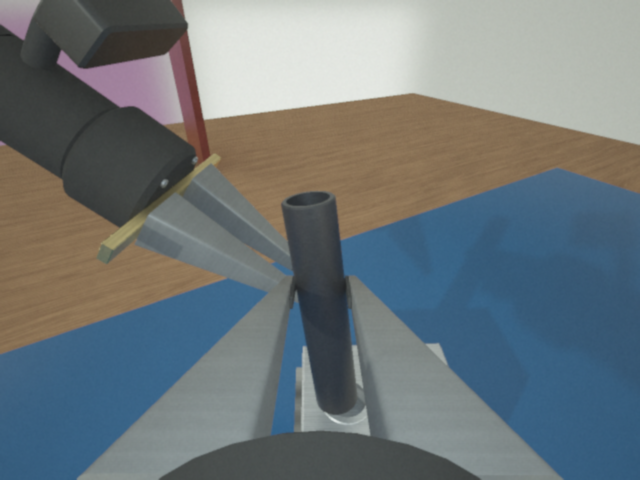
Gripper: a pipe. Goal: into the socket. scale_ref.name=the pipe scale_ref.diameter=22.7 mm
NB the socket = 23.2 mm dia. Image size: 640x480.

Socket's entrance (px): [346, 397]
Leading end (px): [336, 396]
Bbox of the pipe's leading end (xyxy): [316, 380, 357, 414]
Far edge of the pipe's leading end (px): [338, 380]
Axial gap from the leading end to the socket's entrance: 11.7 mm
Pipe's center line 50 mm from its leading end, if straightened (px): [339, 333]
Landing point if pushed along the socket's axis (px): [336, 408]

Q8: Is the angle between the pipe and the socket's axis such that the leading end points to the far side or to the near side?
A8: Near side

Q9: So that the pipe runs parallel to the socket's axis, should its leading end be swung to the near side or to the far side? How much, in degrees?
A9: Far side, 8.3 deg

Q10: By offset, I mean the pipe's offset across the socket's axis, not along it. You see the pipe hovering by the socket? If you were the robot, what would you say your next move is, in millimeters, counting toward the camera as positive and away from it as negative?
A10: -7.2 mm

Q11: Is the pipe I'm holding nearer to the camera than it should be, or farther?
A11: It's nearer than it should be.

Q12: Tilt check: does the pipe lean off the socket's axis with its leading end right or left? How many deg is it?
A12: Right, 8.1 deg

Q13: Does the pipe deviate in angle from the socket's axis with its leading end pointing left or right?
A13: Right
